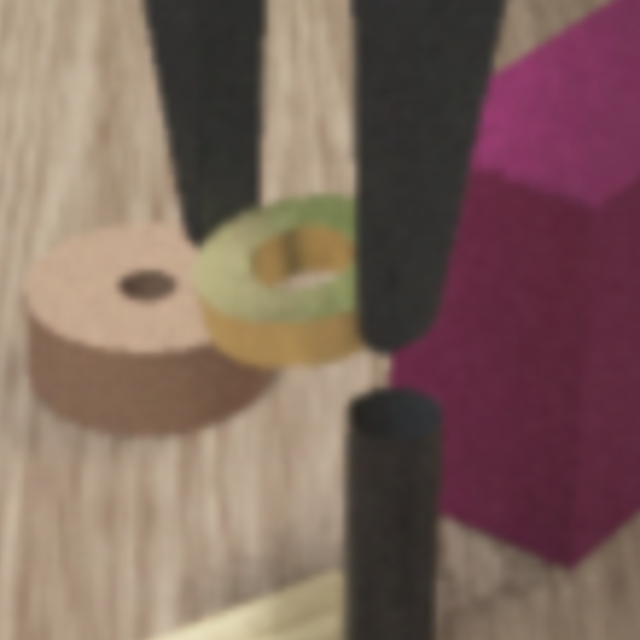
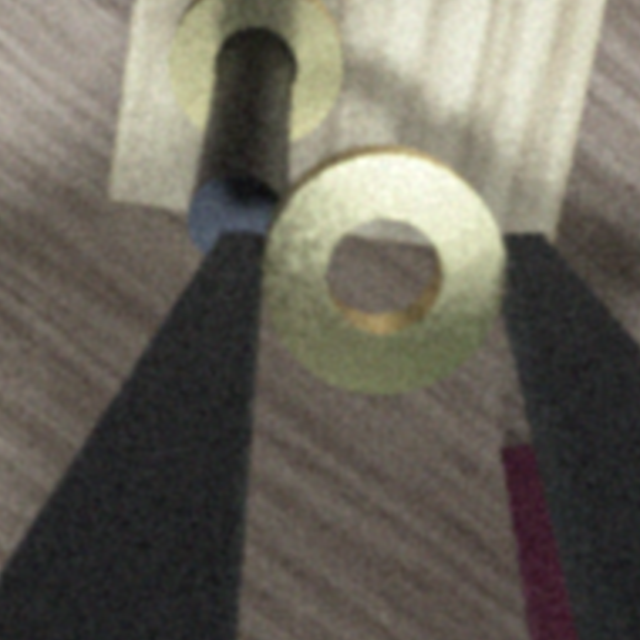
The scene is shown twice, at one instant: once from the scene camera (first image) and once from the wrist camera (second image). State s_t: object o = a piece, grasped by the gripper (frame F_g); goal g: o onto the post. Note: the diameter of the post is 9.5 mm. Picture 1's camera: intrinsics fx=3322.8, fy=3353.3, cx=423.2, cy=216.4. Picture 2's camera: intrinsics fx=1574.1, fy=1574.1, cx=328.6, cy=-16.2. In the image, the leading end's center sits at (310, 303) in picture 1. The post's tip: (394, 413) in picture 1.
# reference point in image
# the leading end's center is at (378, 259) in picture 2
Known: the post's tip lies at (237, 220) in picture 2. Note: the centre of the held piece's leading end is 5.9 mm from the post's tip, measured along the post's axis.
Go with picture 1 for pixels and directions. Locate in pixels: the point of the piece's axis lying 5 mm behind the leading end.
(302, 261)
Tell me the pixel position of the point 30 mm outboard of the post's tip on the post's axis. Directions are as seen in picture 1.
(401, 136)
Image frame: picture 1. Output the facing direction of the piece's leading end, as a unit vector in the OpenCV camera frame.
[0.14, 0.82, 0.56]
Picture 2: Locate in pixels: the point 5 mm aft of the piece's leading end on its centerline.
(384, 274)
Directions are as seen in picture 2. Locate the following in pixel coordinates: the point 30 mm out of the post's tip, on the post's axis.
(217, 381)
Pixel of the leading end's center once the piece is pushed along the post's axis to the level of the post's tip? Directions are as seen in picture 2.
(376, 232)
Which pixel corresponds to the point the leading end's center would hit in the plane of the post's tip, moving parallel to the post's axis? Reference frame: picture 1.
(309, 354)
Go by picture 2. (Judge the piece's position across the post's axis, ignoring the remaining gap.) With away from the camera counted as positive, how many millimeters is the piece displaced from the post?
1.0 mm
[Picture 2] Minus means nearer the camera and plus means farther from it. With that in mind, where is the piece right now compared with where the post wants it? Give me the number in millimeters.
+1.0 mm
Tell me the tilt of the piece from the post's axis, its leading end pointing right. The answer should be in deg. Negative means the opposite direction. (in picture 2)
-3.0
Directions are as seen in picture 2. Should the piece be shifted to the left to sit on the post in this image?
Yes
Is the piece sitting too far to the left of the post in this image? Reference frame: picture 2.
No
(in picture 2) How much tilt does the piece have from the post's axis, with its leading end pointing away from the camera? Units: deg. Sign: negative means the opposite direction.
9.9
